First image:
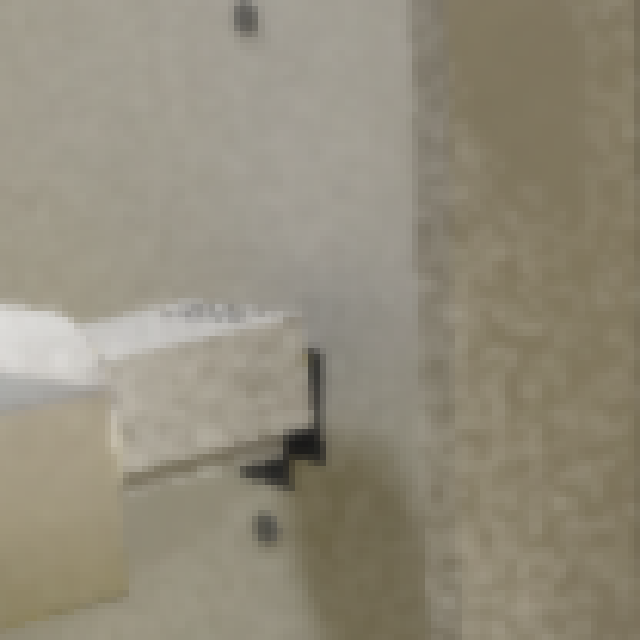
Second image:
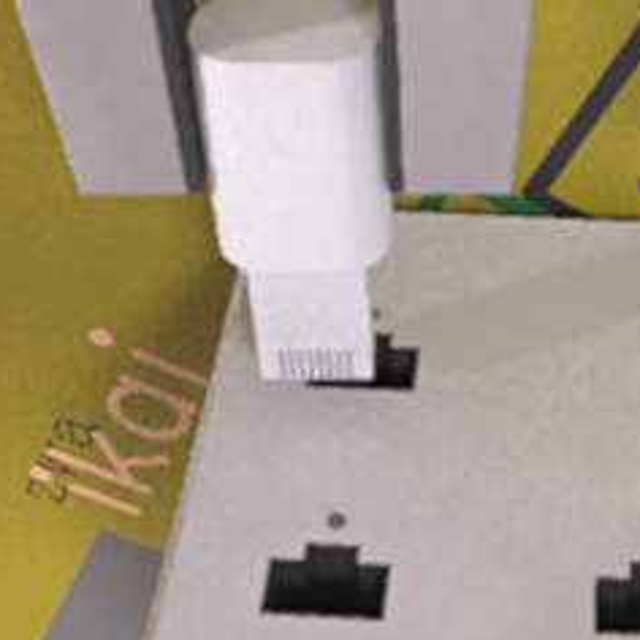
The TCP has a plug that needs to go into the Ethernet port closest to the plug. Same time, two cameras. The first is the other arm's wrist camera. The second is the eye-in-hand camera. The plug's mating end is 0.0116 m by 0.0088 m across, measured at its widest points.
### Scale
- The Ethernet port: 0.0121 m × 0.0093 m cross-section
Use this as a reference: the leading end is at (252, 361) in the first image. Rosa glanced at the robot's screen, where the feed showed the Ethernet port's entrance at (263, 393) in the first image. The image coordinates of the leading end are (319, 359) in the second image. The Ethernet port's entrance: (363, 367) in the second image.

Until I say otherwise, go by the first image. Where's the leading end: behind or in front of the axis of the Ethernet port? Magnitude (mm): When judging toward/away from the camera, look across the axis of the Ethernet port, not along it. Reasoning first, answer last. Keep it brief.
The first image: leading end at (252, 361), Ethernet port at (263, 393)
The second image: leading end at (319, 359), Ethernet port at (363, 367)
Let g be the gap along the axis, d the offset away from the first image's camera, and s the offset downward in the first image
s ≈ -2.1 mm
In the first image it looks 0.3 mm out along the axis: 0.82 g + 0.58 d = 0.3
In the second image it looks -4.6 mm across the axis (right is positive): 0.99 d - 0.11 s = -4.6
Solving: g = 3.8 mm, d = -4.9 mm
So: 4.9 mm in front
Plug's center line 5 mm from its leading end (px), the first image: (184, 377)
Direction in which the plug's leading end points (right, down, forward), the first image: [0.76, -0.24, 0.61]
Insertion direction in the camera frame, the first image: [0.76, -0.20, 0.62]
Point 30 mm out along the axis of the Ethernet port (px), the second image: (344, 122)
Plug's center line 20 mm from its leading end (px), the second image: (302, 194)
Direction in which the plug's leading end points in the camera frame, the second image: [0.00, 0.62, 0.79]
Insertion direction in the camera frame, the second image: [0.00, 0.59, 0.81]
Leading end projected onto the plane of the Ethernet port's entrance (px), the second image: (322, 385)
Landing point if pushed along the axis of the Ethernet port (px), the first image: (301, 351)
